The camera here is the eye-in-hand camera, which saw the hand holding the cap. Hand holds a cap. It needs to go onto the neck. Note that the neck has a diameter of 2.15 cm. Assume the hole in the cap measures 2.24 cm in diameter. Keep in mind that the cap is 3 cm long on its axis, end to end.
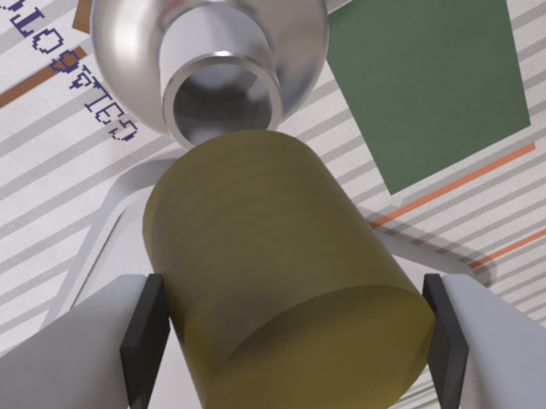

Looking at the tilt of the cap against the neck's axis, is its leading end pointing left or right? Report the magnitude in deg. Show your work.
Leading end at [239, 216]
30 mm back along its center line: [325, 377]
If it were straight, that would be at [266, 393]
The difference has a component of 60.9 px right
At about 9.19 px/mm, that's 60.9 / 9.19 = 6.6 mm
Its rear end leans asin(6.6 / 30) = 13° that way, so its leading end points left
Answer: 13° left

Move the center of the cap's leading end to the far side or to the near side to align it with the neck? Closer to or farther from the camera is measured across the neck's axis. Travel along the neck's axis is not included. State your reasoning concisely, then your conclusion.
Leading end at [239, 216], neck at [223, 111]
Gap along the axis ≈ 33.3 mm
Pushed straight on, it lands at [221, 94]
Its miss has a component of 16.8 px to the near side
Scale that way ≈ 5.18 px/mm
Offset = 16.8 / 5.18 = 3.2 mm
Answer: Far side

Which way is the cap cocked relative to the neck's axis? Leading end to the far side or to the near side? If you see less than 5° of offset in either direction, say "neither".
neither
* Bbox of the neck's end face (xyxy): [164, 55, 280, 160]
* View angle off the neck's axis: 31°
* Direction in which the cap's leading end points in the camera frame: [-0.37, -0.67, 0.64]
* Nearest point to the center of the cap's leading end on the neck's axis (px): [242, 234]
